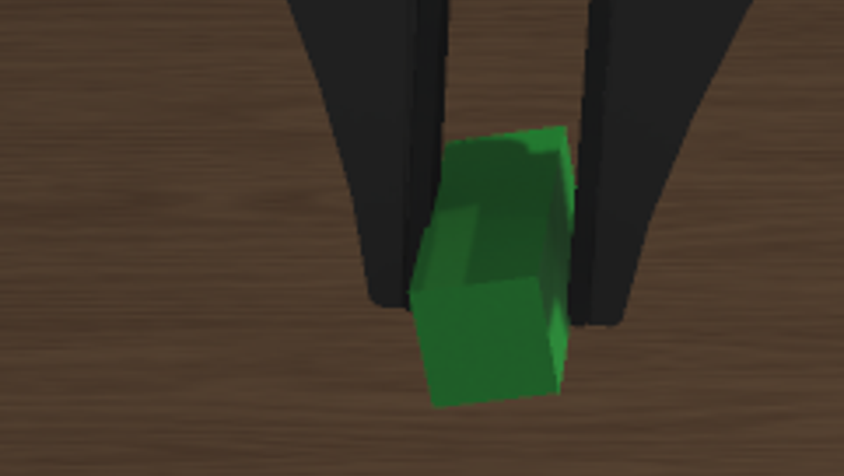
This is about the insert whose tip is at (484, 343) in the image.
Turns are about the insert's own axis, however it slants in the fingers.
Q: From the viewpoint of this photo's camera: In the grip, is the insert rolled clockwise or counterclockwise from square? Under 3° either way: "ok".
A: counterclockwise
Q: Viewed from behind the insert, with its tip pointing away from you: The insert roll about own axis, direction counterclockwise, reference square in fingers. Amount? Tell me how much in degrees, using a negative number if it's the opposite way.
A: -13
